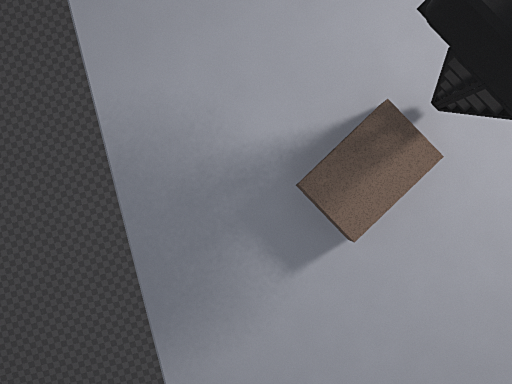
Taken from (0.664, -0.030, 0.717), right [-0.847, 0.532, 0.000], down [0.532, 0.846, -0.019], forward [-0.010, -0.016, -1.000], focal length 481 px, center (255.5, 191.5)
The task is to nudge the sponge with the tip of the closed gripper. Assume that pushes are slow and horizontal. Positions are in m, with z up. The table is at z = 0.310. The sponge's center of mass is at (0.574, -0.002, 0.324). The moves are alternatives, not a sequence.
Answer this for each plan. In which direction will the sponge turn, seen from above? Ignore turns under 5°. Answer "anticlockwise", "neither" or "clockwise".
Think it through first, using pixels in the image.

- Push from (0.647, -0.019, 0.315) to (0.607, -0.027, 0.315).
Center of mass: (367, 171)
Path: (280, 201) to (314, 167)
Looking along the push, its line passes 0.031 m left of the center of mass.
Pushing on the left turns it clockwise.
Answer: clockwise

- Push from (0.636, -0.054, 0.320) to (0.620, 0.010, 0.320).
Center of mass: (367, 171)
Path: (269, 158) to (326, 214)
Looking along the push, its line passes 0.048 m right of the center of mass.
Pushing on the right turns it counterclockwise.
Answer: anticlockwise

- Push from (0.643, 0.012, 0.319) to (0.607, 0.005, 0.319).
Center of mass: (367, 171)
Path: (304, 230) to (336, 199)
The line of the push goes through the center of mass.
That leaves almost no lever to turn it.
Answer: neither

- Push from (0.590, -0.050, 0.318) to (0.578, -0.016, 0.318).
Center of mass: (367, 171)
Path: (318, 133) to (352, 161)
The line of the push goes through the center of mass.
That leaves almost no lever to turn it.
Answer: neither

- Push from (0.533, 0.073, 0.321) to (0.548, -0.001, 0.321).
Center of mass: (367, 171)
Path: (457, 221) to (393, 155)
Looking along the push, its line passes 0.025 m right of the center of mass.
Pushing on the right turns it counterclockwise.
Answer: anticlockwise

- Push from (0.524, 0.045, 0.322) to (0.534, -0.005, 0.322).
Center of mass: (367, 171)
Path: (448, 187) to (405, 143)
Looking along the push, its line passes 0.039 m right of the center of mass.
Pushing on the right turns it counterclockwise.
Answer: anticlockwise

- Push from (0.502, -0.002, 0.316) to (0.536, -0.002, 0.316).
Center of mass: (367, 171)
Path: (437, 125) to (403, 147)
The line of the push goes through the center of mass.
That leaves almost no lever to turn it.
Answer: neither

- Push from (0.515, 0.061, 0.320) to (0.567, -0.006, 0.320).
Center of mass: (367, 171)
Path: (466, 198) to (370, 163)
Looking along the push, its line passes 0.008 m right of the center of mass.
Pushing on the right turns it counterclockwise.
Answer: anticlockwise
